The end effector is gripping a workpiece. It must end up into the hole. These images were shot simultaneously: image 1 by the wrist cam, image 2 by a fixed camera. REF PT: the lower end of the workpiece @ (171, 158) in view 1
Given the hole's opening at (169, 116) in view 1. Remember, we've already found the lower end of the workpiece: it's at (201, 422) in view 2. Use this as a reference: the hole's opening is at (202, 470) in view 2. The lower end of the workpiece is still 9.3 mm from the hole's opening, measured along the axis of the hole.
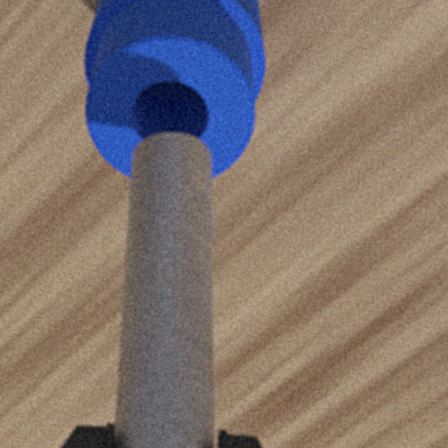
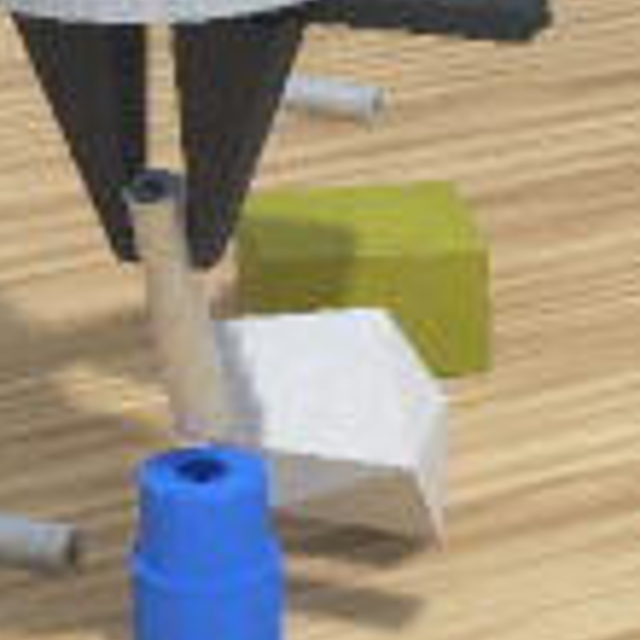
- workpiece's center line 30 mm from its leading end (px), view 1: (165, 387)
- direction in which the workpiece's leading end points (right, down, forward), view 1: [0.02, -0.75, 0.66]
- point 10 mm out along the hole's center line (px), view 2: (200, 416)
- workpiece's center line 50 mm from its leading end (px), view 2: (156, 197)
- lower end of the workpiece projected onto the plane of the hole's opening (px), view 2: (203, 472)
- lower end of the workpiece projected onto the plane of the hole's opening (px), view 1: (174, 123)
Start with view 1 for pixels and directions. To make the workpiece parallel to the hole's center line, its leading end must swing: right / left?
right
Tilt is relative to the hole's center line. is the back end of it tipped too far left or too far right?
right
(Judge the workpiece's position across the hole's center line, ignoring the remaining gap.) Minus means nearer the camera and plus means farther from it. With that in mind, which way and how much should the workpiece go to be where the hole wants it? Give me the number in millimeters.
-1 mm
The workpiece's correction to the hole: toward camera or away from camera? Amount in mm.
Toward camera, 1 mm.
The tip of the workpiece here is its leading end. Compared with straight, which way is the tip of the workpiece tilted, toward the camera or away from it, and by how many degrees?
Toward the camera, 21°
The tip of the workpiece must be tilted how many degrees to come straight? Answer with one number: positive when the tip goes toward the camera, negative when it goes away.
-21°
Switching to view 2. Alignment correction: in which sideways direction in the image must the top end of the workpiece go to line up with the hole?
Right
